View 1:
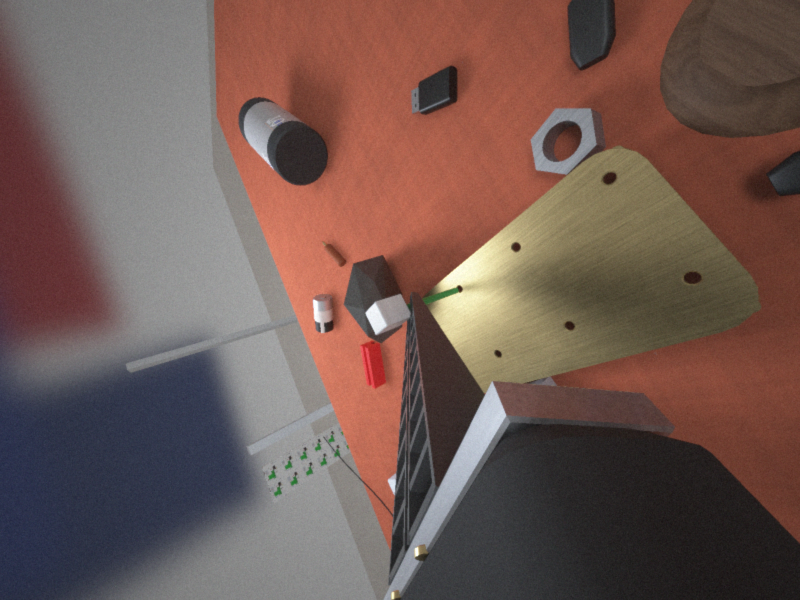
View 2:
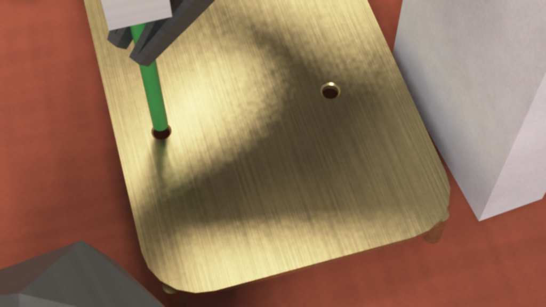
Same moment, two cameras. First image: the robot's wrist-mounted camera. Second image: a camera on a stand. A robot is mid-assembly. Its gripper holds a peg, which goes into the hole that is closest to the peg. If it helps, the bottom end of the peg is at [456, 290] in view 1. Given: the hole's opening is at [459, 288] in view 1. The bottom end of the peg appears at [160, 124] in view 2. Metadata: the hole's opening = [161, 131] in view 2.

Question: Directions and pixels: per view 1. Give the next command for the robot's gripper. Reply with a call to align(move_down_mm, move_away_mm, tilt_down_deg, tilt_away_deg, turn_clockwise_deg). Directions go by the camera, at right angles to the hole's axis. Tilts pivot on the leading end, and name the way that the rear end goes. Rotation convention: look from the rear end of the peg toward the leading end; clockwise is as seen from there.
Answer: align(-0.1, -0.1, 0, 0, 0)
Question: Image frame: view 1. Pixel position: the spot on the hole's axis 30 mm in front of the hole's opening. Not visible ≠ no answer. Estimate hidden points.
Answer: [429, 299]
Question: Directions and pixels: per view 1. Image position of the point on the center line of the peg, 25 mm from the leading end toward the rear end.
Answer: [430, 299]
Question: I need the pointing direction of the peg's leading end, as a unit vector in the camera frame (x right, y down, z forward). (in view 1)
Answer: [0.76, -0.24, 0.60]
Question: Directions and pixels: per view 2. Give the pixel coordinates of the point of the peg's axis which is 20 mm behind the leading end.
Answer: [151, 80]
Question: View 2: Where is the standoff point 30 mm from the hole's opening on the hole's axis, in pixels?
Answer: [147, 65]
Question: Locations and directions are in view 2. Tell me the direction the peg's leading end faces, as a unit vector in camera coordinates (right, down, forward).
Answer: [0.00, 0.52, 0.85]
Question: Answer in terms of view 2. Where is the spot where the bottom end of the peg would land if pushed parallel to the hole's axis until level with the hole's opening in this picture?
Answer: [161, 131]
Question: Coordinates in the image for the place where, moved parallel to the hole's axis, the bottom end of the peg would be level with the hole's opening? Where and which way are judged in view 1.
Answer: [459, 289]
